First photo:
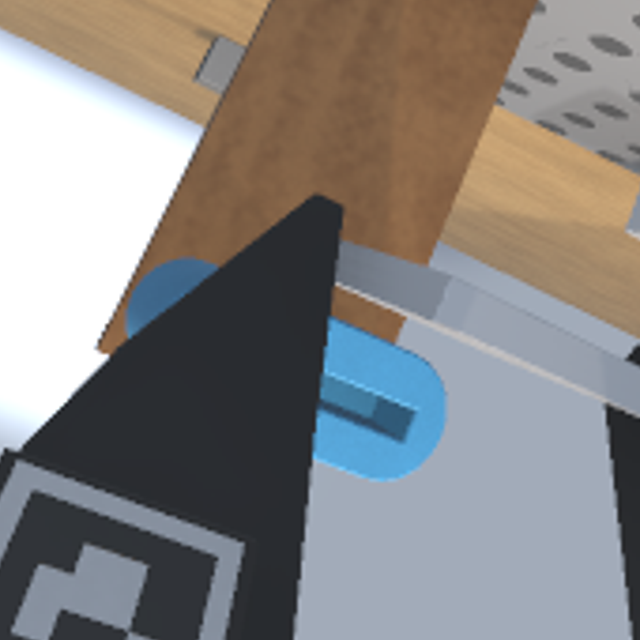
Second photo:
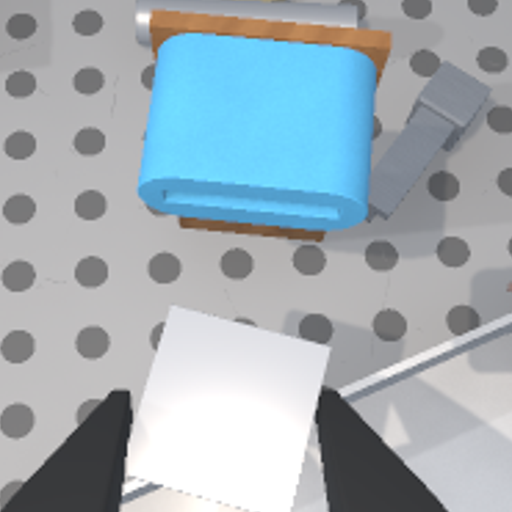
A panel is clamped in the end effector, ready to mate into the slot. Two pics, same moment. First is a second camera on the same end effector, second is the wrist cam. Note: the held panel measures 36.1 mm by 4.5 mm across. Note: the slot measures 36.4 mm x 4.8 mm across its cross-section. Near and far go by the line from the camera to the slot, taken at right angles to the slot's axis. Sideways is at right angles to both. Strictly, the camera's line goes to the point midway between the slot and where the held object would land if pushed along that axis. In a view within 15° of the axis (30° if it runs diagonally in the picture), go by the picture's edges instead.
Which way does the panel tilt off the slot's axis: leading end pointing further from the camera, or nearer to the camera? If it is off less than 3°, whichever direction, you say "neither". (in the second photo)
neither
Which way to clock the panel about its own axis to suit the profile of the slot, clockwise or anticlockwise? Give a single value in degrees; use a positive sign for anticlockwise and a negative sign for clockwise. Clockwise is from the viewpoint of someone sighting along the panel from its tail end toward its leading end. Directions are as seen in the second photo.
0.0
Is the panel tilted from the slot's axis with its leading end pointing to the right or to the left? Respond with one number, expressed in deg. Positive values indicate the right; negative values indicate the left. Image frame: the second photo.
9.2
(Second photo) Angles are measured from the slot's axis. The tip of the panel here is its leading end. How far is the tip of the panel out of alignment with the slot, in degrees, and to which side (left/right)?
9.2 degrees, right
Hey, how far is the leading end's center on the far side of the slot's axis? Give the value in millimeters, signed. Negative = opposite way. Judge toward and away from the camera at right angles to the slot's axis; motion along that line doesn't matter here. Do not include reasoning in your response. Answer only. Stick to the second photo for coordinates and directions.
16.5
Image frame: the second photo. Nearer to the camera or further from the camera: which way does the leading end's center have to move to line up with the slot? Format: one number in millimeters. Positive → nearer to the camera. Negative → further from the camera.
16.5
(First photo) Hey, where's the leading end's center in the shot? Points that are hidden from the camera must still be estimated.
[391, 290]
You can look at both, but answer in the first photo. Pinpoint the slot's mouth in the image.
[307, 384]
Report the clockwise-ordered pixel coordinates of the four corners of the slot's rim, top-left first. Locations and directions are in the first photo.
[204, 323], [416, 410], [404, 441], [189, 356]
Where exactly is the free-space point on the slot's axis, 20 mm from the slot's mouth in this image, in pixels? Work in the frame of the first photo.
[351, 416]
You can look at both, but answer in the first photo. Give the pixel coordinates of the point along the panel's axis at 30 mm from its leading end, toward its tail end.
[528, 343]
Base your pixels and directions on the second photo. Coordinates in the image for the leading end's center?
[250, 327]
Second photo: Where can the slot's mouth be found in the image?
[251, 204]
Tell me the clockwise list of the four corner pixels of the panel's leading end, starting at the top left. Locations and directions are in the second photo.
[171, 303], [331, 346], [328, 351], [172, 309]
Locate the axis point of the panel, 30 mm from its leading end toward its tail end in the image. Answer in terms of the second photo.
[213, 459]
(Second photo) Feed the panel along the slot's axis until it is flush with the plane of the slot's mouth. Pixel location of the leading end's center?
[259, 236]
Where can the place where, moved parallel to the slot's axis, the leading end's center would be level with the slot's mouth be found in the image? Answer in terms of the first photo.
[339, 273]
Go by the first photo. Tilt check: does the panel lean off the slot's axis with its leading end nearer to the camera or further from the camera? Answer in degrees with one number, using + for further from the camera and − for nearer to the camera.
-9.2
